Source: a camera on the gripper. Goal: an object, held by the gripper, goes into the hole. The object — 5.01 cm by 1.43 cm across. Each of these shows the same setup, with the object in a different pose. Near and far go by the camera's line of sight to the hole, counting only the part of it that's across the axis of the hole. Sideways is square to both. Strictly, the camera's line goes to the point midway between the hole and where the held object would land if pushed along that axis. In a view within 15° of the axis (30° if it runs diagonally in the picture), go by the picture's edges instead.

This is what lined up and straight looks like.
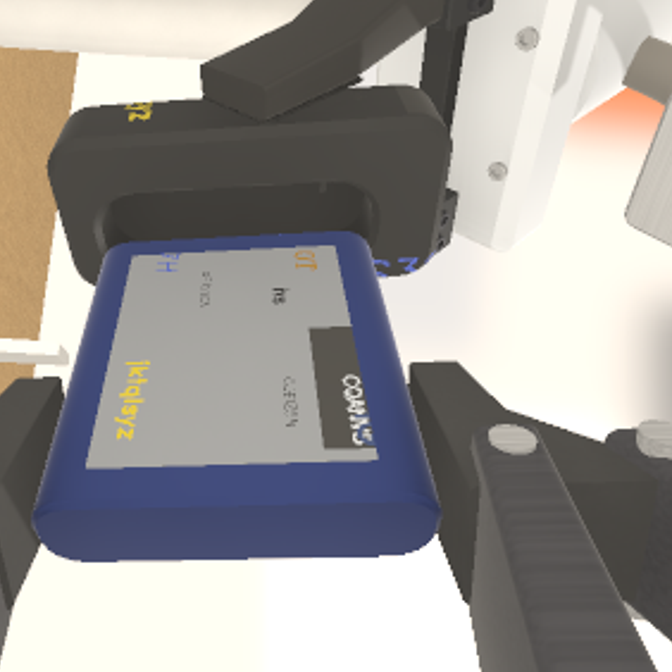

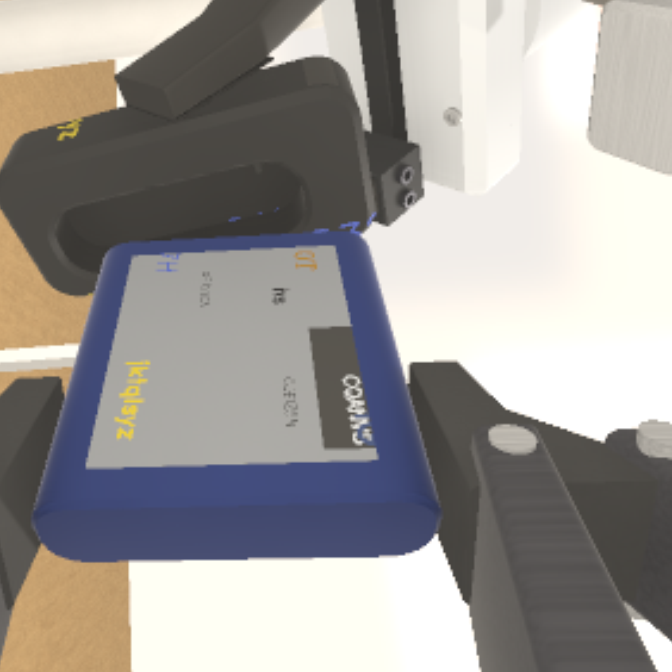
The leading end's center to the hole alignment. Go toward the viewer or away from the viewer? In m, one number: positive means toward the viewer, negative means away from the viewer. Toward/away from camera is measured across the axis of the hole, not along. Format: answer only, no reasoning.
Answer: -0.0042

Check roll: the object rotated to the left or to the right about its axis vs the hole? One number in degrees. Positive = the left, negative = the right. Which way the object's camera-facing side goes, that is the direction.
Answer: -11.2

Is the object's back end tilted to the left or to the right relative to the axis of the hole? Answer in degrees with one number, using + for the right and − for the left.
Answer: -0.7

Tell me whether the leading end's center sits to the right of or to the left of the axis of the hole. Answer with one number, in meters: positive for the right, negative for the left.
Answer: 0.0120

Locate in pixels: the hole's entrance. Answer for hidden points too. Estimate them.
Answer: (177,225)

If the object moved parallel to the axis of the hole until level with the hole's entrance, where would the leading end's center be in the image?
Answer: (235,212)

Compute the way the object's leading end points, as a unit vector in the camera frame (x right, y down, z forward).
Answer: [0.02, -0.63, 0.78]

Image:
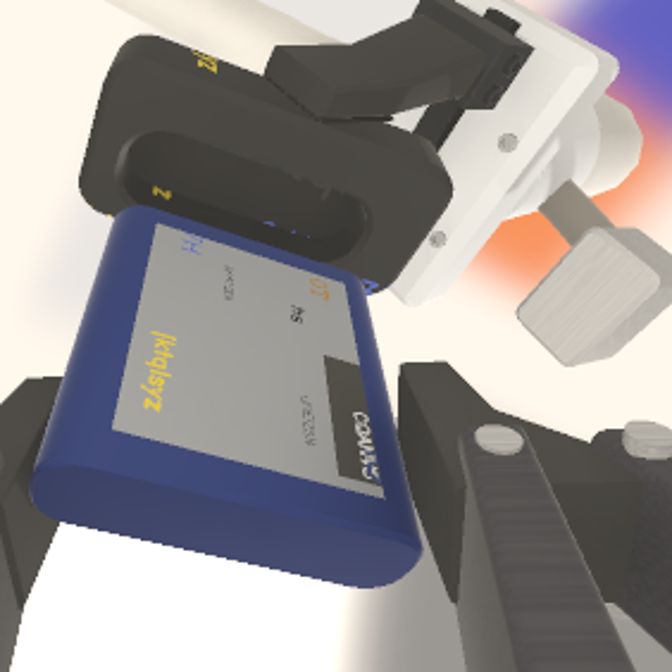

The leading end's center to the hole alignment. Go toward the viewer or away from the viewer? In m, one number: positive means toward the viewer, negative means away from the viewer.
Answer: 0.0005

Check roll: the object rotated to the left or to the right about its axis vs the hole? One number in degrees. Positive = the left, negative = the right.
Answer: 0.0

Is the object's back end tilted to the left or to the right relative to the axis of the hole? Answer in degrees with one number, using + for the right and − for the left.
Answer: -0.2

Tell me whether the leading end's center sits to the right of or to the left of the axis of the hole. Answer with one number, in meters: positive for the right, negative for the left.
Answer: -0.0012

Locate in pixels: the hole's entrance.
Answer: (246,204)

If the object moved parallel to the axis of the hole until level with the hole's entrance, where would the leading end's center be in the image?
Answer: (240,206)

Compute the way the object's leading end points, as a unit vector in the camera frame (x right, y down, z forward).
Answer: [0.04, -0.62, 0.79]

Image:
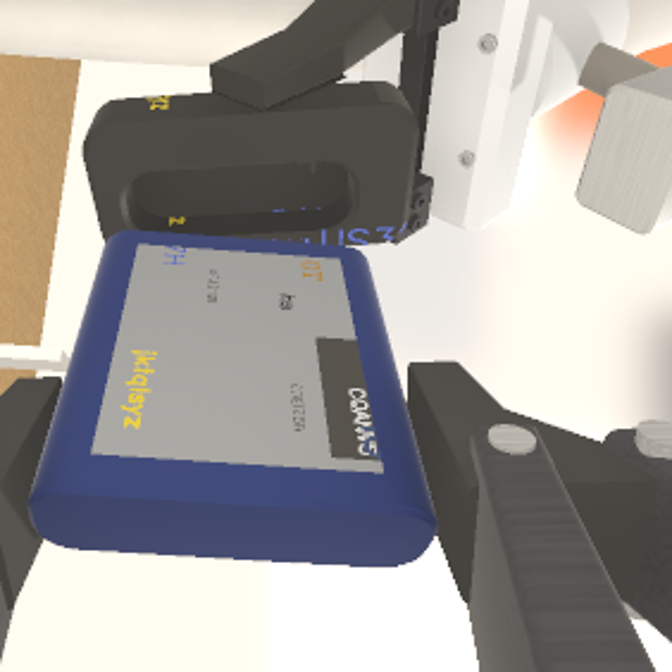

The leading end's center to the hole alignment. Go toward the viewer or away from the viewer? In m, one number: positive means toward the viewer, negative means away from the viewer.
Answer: -0.0075

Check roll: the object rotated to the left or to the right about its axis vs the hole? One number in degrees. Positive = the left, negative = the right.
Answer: -8.9

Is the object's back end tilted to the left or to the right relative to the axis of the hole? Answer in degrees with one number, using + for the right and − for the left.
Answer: -0.1

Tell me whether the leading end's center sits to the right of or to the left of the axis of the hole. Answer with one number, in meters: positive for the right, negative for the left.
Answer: -0.0006

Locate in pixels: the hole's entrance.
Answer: (239,204)

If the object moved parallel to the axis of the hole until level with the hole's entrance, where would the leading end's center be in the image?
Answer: (236,176)

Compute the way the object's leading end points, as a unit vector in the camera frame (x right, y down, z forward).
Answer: [0.03, -0.62, 0.78]

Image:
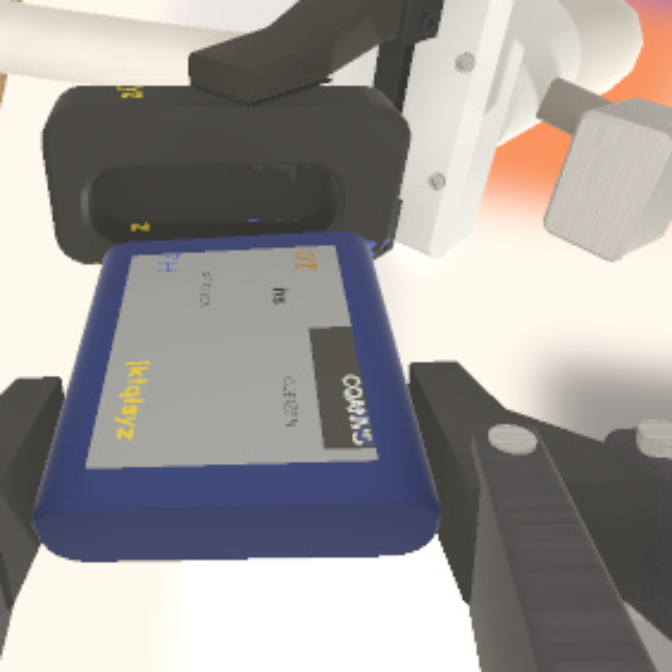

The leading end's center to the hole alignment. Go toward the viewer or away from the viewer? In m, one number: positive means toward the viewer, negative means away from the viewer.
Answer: 0.0005

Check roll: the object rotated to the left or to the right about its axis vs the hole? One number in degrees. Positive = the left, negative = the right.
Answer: 6.0

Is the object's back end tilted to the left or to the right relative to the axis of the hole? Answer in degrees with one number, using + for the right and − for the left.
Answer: -5.4

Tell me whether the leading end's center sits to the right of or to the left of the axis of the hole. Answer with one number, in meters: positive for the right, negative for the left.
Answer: 0.0026

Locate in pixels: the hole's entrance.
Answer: (215,209)

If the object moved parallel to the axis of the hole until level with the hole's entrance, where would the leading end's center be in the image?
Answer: (227,209)

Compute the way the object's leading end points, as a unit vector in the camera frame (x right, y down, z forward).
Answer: [0.02, -0.63, 0.78]

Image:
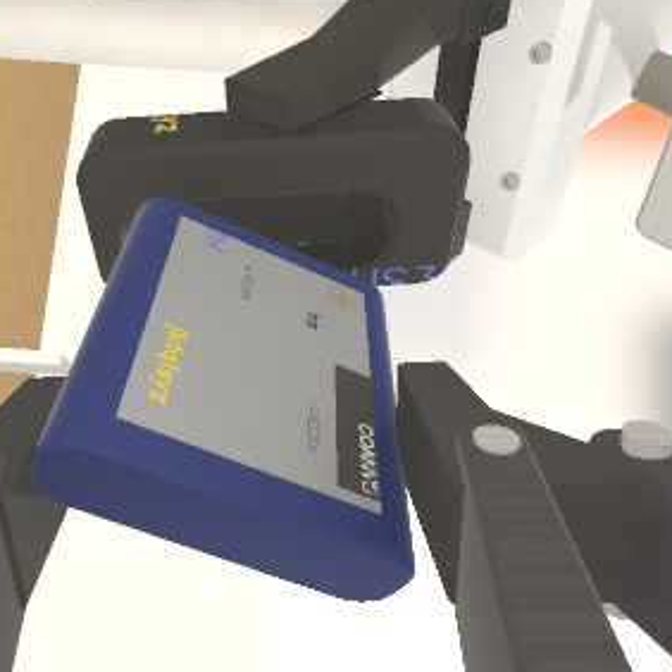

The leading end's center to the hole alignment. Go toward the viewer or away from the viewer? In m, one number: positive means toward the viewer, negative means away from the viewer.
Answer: -0.0028

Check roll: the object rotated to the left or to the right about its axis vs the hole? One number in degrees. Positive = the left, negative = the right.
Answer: -28.0

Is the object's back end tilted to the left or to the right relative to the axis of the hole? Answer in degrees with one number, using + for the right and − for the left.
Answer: -5.9

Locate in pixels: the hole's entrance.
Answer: (258,240)

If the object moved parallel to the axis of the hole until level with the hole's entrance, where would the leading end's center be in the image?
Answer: (258,229)

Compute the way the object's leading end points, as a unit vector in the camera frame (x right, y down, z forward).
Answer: [0.13, -0.62, 0.78]

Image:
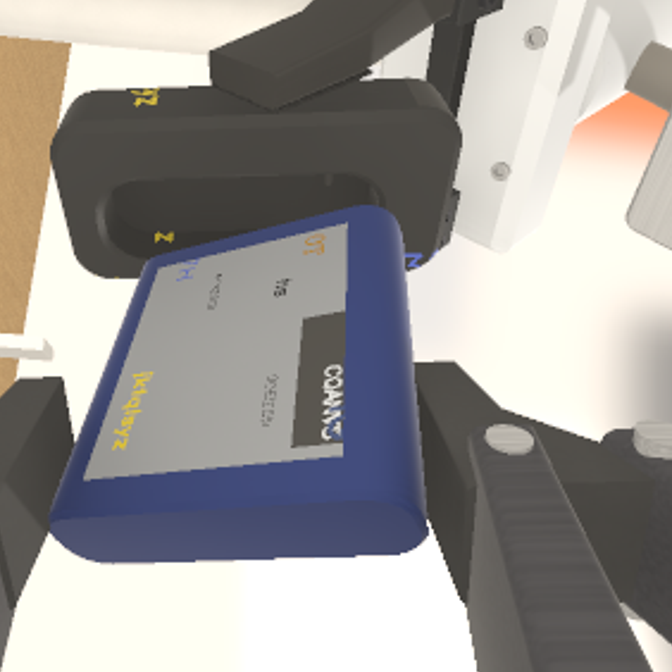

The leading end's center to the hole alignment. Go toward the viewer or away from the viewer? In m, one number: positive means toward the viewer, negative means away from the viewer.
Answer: 0.0009

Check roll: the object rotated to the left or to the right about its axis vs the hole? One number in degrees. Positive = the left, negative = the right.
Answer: 20.9

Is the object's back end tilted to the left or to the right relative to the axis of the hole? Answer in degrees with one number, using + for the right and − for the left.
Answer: -8.1

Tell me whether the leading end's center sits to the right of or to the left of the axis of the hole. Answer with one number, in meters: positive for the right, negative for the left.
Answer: 0.0047

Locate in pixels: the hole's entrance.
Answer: (239,222)

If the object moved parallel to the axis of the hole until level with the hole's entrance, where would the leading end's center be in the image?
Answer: (263,225)

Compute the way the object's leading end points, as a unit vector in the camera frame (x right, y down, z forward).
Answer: [0.16, -0.66, 0.73]

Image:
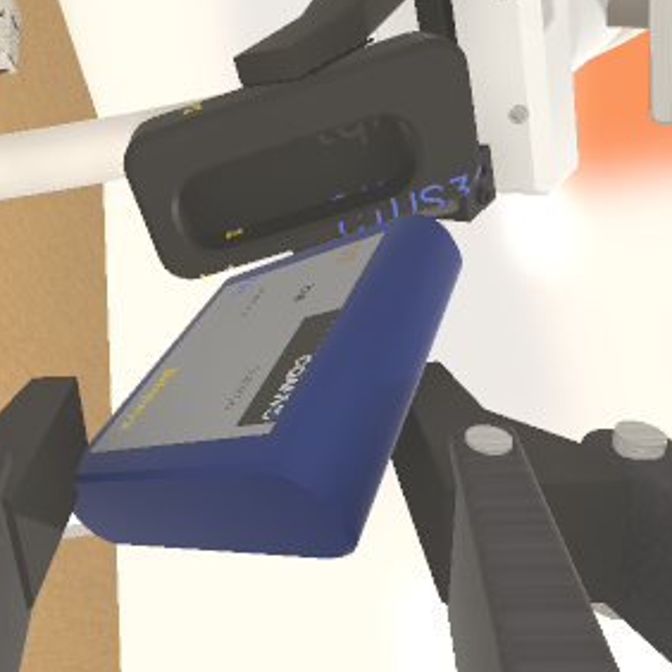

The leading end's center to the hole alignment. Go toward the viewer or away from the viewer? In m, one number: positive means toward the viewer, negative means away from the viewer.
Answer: 0.0071

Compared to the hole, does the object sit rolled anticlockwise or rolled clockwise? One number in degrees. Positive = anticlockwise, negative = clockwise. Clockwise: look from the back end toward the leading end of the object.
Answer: 17.7

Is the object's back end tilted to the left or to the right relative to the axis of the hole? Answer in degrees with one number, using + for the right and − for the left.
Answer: -32.3

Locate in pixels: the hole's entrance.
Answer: (296,188)

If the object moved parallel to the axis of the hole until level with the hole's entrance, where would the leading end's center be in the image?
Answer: (301,217)

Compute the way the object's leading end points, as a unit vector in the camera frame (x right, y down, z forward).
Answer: [0.47, -0.55, 0.69]
